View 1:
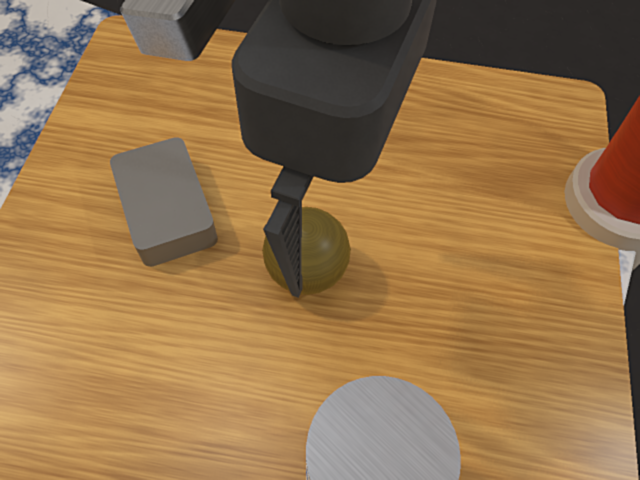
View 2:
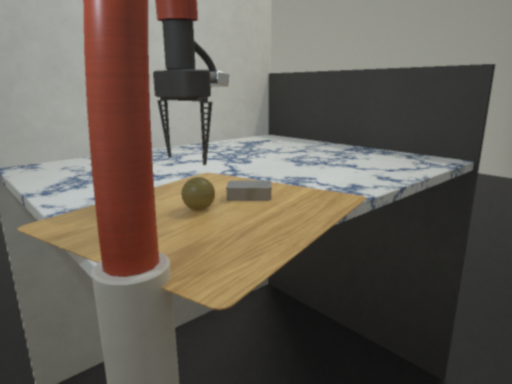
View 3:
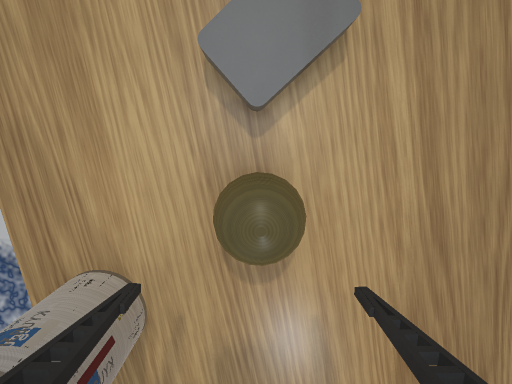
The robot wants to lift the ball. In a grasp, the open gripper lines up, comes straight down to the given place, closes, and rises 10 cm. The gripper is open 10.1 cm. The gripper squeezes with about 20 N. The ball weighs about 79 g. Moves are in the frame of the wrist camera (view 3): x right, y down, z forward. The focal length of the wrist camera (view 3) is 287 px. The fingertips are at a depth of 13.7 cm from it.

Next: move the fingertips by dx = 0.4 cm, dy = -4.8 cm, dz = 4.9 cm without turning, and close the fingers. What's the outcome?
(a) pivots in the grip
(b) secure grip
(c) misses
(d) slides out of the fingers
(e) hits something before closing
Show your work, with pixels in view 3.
Open fingertips: (177, 187) and (333, 190)
Their height above the table: 4.0 cm
Way in: clear.
The fingers overlap it by 1.7 cm from their tips.
They meet a corner or a slope.
That's too steep for friction to hold.
Answer: d

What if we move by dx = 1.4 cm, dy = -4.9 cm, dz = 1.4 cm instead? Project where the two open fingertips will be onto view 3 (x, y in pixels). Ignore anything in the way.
(178, 183) and (370, 187)

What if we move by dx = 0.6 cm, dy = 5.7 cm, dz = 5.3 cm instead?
(182, 347) and (336, 349)
